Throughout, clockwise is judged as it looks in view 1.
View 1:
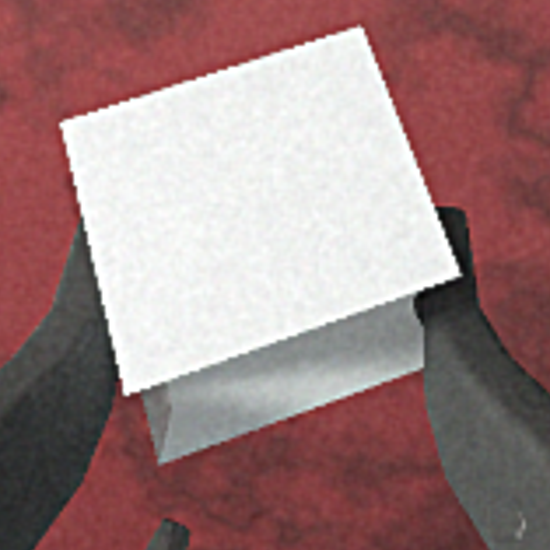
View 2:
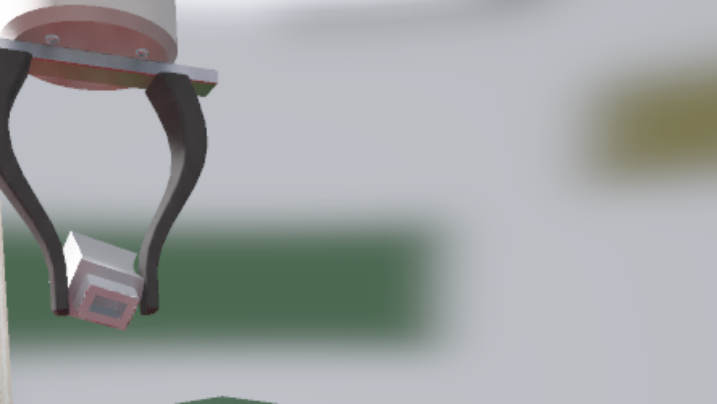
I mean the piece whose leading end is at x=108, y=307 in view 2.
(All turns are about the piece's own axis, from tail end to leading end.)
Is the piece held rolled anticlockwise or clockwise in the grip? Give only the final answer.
anticlockwise
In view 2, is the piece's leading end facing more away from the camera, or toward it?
toward
